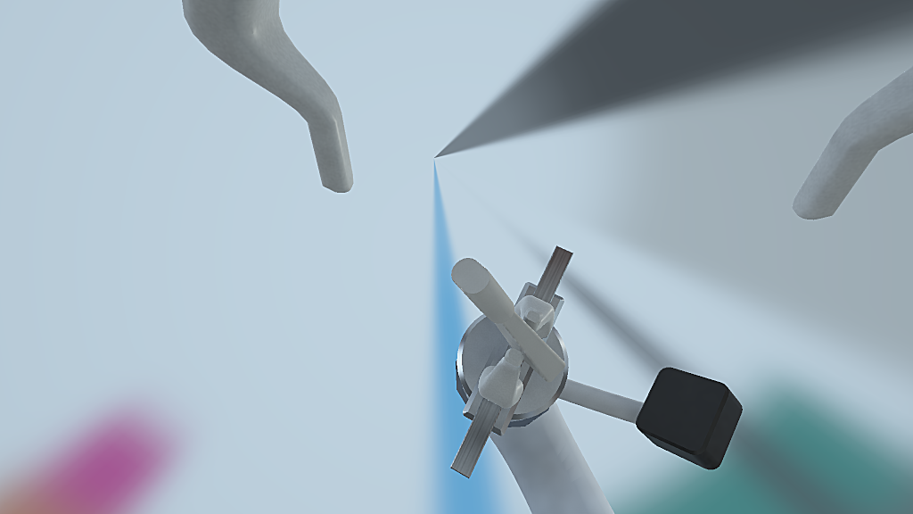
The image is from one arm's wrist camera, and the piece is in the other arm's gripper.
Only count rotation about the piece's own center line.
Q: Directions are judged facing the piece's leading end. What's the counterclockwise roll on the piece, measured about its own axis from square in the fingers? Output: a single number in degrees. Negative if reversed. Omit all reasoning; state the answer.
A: -19

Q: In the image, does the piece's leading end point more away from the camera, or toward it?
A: Toward

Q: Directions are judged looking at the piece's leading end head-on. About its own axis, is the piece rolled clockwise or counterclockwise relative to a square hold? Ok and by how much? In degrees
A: 19 deg clockwise

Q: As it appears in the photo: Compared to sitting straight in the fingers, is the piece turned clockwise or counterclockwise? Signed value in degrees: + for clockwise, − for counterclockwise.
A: 19

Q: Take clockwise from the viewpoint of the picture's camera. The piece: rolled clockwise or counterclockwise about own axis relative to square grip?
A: Clockwise
